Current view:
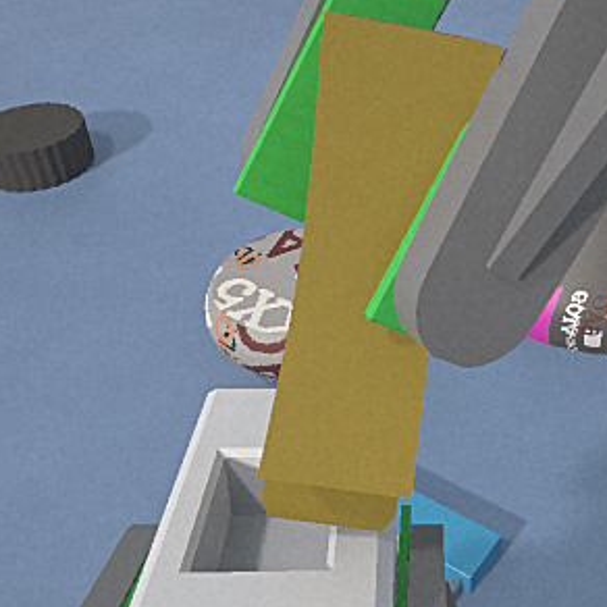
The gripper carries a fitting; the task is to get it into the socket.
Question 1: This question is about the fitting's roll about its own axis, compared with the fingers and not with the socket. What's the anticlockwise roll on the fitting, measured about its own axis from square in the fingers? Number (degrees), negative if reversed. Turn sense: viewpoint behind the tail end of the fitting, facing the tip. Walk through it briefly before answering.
Across its tip, its midline runs from (278, 476) to (381, 491)
Square in the fingers, that would run from (281, 489) to (375, 478)
So it's rolled about 27° clockwise
So: -27

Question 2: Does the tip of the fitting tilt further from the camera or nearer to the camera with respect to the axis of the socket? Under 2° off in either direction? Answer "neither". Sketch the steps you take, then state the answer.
If it were straight, the fitting would be seen about 52° from end-on
It's seen about 60° from end-on
Its tail end leans 60 - 52 = 8° further from the camera, so its tip points nearer to the camera
So: nearer

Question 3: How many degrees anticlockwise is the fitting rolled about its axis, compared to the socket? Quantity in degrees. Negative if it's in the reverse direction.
+1

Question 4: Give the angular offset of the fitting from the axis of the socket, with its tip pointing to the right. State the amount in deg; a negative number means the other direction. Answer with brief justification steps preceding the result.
Tip at (329, 484)
30 mm back along its center line: (377, 207)
If it were straight, that would be at (313, 216)
The difference has a component of 67.2 px to the right
At about 10.81 px/mm, that's 67.2 / 10.81 = 6.2 mm
Its tail end leans asin(6.2 / 30) = 12° that way, so its tip points to the left
So: -12
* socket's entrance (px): (270, 503)
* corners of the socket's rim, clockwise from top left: (223, 452), (338, 450), (325, 564), (188, 567)
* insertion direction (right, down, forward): [0.00, 0.89, 0.45]
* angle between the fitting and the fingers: 19°
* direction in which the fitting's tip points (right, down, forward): [-0.18, 0.94, 0.30]
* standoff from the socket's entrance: 2.3 mm
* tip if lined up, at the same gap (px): (268, 486)
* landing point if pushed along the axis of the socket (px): (331, 501)
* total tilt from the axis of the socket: 14°
